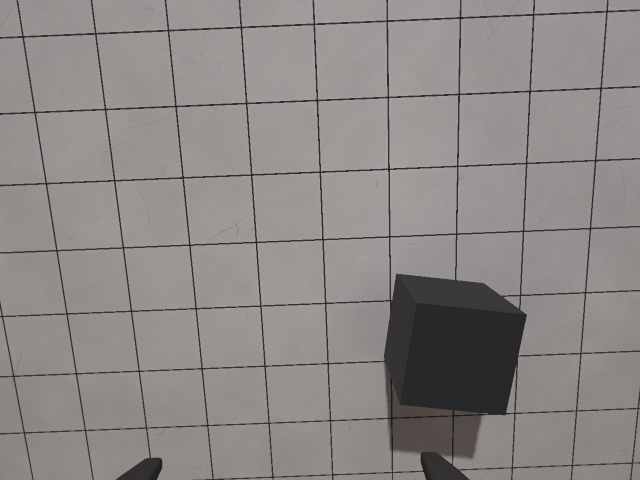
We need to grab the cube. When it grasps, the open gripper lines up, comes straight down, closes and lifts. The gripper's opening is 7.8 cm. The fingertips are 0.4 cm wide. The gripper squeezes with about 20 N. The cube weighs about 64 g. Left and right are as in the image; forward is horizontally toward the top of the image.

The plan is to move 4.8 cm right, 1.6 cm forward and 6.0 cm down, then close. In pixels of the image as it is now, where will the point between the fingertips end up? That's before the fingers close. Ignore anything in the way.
(409, 332)

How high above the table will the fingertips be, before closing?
1.7 cm

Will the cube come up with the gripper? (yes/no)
yes
